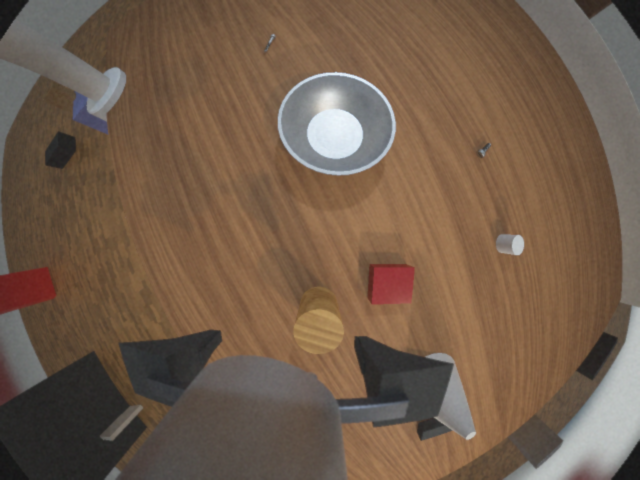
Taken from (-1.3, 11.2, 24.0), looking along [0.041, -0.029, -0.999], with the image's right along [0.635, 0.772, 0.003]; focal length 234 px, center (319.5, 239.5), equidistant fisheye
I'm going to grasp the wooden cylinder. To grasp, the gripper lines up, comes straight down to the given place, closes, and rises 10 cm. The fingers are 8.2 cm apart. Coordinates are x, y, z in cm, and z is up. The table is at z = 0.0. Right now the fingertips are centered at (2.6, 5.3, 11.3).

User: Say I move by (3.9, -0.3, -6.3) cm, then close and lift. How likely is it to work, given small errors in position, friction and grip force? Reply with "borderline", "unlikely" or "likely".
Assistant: borderline

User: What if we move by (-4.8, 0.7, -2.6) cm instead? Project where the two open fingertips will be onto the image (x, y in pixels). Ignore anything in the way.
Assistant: (199, 263) and (312, 267)

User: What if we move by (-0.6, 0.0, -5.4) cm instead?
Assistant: (241, 302) and (340, 305)

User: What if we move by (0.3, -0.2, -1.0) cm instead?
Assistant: (228, 334) and (352, 339)

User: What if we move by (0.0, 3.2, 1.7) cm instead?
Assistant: (248, 319) and (406, 318)
